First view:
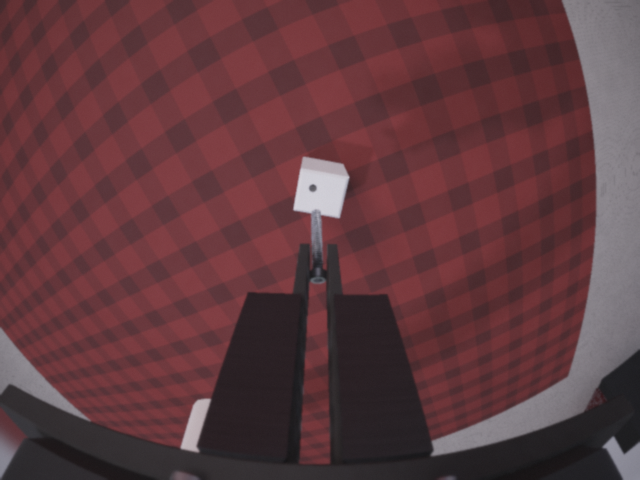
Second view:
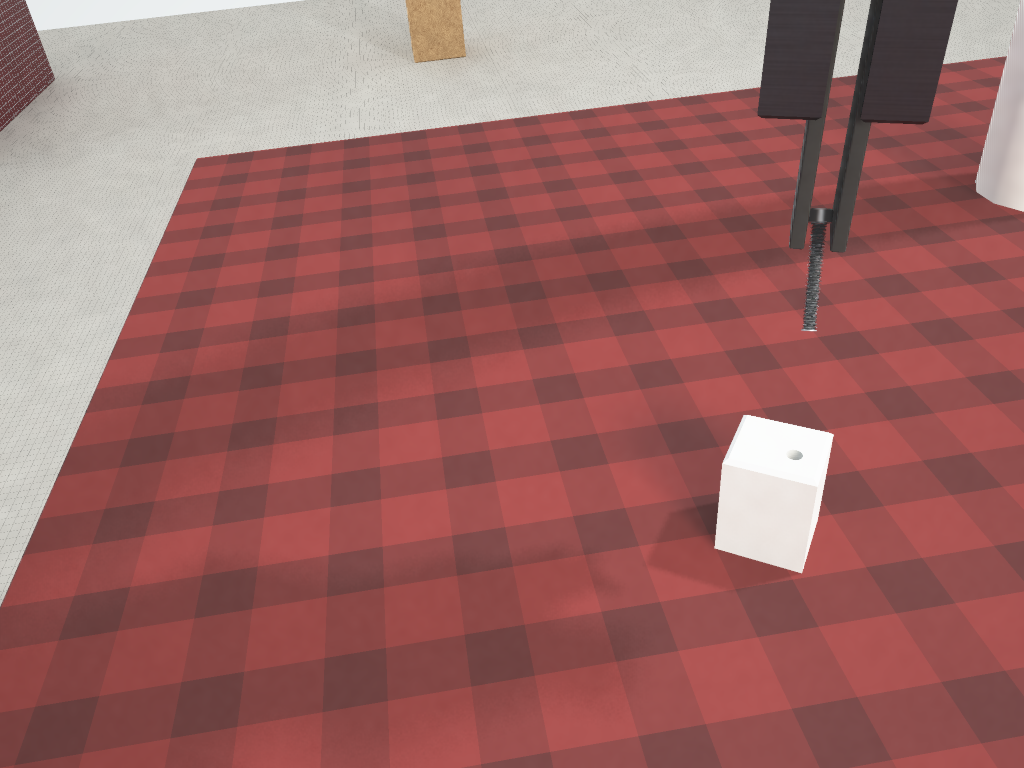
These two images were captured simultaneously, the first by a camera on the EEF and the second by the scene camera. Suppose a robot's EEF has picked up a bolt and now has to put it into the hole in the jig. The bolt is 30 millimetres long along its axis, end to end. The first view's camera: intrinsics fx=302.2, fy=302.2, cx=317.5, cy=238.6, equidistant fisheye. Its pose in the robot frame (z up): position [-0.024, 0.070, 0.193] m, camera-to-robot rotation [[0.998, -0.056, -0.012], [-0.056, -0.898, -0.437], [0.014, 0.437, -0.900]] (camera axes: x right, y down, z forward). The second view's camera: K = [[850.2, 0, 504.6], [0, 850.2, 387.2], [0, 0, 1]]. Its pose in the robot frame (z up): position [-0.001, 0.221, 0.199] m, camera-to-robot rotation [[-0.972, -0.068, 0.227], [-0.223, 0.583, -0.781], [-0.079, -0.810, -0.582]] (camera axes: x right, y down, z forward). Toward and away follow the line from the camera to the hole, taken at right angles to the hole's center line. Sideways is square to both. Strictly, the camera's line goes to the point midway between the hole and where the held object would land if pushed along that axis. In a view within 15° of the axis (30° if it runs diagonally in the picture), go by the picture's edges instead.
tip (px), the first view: (316, 211)
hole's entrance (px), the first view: (312, 188)
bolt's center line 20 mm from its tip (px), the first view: (317, 254)
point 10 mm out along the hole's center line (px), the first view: (312, 193)
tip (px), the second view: (808, 331)
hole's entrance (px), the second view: (794, 454)
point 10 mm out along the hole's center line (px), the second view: (798, 427)
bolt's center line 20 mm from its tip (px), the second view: (816, 251)
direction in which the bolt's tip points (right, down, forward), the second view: [-0.06, 0.99, 0.10]
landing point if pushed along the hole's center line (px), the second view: (789, 460)
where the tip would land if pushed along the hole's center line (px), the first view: (315, 183)

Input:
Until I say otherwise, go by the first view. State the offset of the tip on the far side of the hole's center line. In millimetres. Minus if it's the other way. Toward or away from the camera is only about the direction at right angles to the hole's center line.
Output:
-2.6

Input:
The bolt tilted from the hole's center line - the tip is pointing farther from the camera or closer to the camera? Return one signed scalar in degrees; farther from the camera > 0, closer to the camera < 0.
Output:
-31

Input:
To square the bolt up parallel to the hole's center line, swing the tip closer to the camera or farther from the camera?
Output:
farther

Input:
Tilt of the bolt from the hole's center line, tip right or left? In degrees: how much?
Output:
1° left

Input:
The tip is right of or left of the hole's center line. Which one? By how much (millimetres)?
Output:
1.4 mm right
